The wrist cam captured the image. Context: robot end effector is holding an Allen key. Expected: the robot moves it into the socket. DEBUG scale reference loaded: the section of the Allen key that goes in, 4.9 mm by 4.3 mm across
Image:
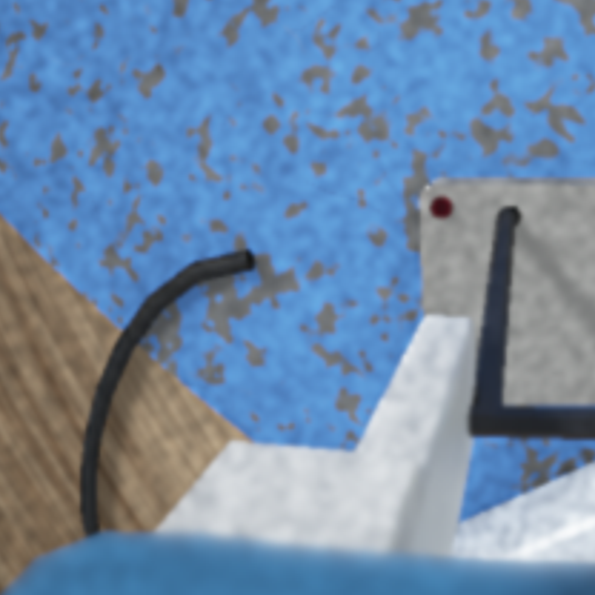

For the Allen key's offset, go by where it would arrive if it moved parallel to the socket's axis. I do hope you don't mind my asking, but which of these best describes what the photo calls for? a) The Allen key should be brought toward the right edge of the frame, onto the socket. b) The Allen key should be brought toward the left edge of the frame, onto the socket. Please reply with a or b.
a
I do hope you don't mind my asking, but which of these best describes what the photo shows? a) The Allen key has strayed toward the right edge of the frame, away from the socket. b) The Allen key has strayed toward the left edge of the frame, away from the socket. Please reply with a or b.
b
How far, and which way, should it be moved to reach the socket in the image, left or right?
1 mm right
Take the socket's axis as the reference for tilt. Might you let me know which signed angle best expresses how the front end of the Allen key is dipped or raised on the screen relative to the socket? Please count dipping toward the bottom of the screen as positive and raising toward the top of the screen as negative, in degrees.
-14°
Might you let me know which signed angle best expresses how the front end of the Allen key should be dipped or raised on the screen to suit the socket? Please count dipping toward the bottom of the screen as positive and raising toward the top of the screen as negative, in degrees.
+14°
